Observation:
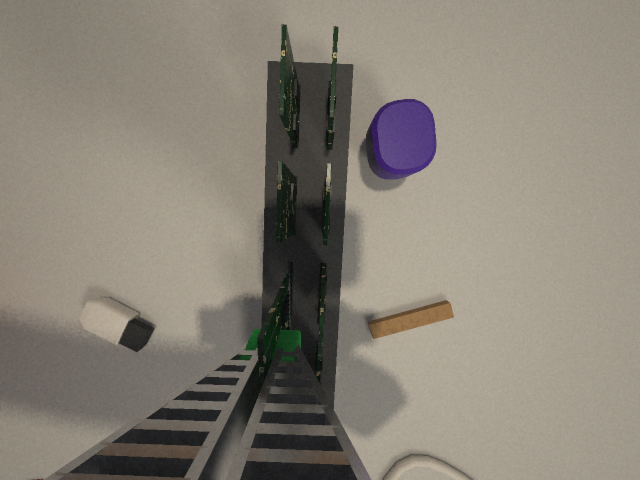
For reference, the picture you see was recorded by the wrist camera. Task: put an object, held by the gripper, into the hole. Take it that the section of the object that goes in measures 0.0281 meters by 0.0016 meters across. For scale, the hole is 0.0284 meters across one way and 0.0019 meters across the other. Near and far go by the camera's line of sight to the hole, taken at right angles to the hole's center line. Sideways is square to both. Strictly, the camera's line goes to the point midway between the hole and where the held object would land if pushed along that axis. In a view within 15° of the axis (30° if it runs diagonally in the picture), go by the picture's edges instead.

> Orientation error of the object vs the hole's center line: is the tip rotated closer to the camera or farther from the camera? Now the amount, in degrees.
6° closer

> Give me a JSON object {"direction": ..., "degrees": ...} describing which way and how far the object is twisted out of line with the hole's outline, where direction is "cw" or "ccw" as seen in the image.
{"direction": "ccw", "degrees": 2}

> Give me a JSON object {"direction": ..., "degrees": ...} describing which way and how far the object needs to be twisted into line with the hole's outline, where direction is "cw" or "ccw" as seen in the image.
{"direction": "cw", "degrees": 2}

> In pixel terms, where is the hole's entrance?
[290, 288]

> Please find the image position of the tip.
[288, 304]

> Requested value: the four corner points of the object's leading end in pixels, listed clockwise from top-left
[286, 273], [290, 273], [291, 333], [287, 333]

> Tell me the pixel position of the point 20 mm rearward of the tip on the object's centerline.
[280, 329]

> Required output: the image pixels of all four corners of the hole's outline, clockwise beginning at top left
[289, 261], [293, 262], [291, 315], [287, 315]

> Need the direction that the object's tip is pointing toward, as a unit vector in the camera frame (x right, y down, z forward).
[0.03, -0.22, 0.97]

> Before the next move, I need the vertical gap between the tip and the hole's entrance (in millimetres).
23.1

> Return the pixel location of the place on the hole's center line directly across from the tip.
[283, 303]

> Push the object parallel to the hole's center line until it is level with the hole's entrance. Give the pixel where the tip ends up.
[294, 289]
